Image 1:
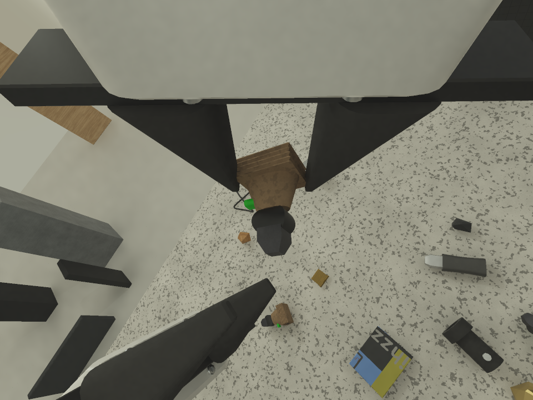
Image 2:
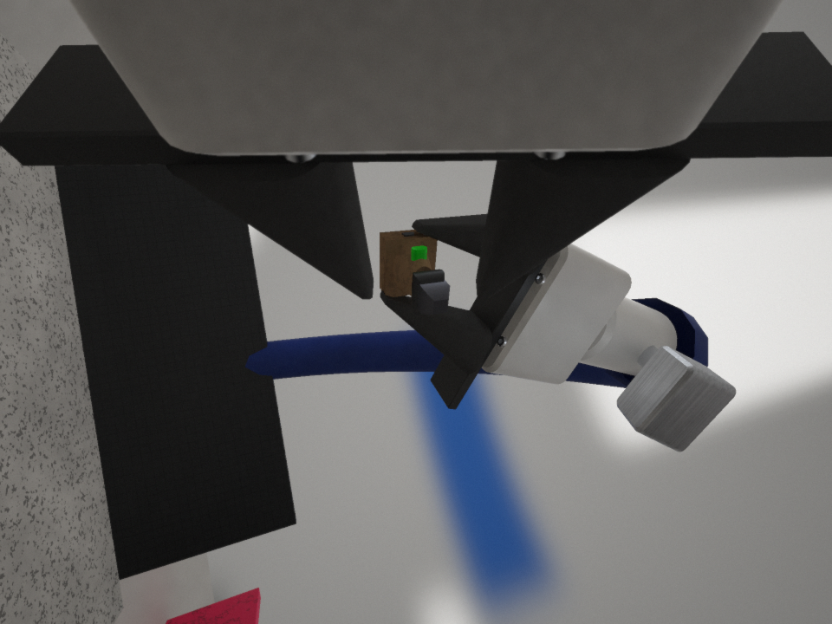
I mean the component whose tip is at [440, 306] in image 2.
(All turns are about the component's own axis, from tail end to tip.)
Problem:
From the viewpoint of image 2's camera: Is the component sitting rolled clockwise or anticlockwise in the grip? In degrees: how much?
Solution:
25° anticlockwise
